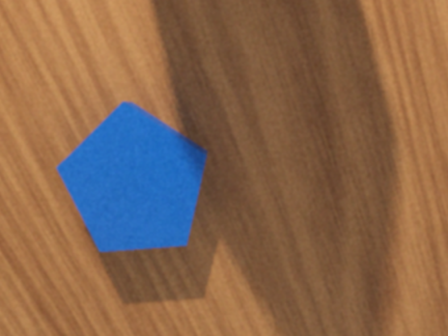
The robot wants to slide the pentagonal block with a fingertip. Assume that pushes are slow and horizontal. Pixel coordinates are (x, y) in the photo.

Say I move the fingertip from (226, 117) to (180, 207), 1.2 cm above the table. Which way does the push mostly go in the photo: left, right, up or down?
down

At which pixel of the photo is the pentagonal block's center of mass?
(138, 183)

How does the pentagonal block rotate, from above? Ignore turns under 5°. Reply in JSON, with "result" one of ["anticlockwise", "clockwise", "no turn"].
{"result": "clockwise"}
